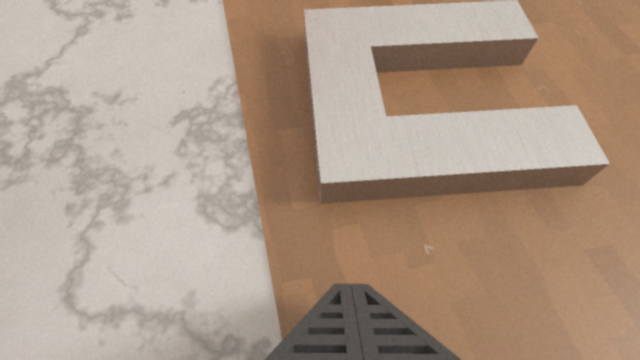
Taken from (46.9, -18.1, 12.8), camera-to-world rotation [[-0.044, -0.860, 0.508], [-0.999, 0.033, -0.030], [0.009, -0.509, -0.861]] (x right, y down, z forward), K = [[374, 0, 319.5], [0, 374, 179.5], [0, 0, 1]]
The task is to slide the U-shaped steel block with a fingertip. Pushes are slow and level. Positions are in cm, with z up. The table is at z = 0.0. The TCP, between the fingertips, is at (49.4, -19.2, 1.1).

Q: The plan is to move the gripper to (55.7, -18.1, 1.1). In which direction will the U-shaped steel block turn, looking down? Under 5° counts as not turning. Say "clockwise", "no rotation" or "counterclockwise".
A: clockwise

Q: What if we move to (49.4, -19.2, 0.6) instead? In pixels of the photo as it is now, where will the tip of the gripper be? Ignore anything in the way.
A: (348, 308)

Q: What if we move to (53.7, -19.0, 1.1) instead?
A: (334, 183)

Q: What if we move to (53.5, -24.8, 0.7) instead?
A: (488, 187)

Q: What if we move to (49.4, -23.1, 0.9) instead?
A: (472, 301)
